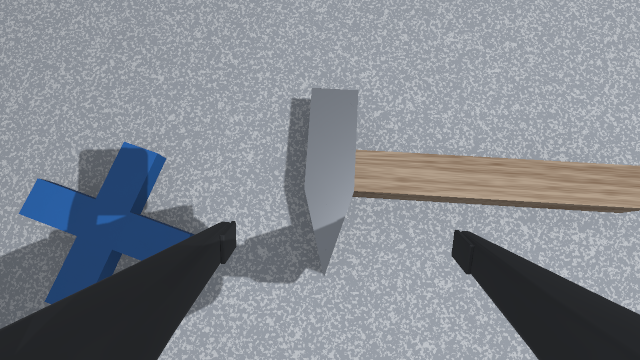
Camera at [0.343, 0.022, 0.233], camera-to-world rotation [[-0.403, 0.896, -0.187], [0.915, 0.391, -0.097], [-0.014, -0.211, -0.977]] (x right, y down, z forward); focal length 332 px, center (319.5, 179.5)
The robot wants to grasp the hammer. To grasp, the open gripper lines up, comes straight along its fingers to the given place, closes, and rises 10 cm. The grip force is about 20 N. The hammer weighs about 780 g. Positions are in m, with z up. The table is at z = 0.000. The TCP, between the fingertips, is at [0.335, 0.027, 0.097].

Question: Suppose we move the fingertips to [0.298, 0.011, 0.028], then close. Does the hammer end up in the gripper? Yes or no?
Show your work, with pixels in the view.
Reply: Open fingertips: [268, 176] and [406, 180]
Their height above the table: 0.028 m
Way in: clear.
The fingers overlap it by 0.006 m from their tips.
Width at the pads: 0.030 m
Once gripped, the pads press on it head-on.
Weight: about 780 g
Center of mass: [346, 167]
The pads can hold that.
Answer: Yes
